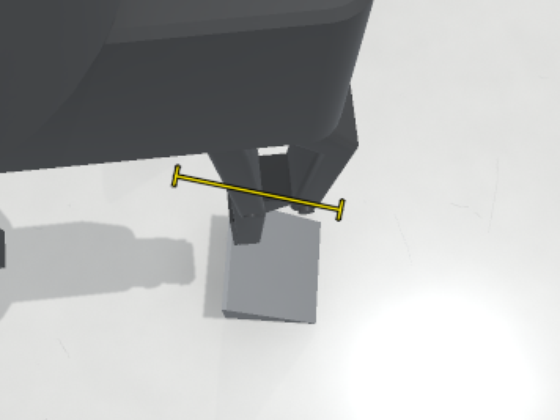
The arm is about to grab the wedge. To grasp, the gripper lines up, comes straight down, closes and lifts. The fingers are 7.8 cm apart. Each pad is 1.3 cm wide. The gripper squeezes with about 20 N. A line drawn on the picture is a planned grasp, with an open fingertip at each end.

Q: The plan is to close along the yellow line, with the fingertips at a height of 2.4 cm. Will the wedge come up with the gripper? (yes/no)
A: no
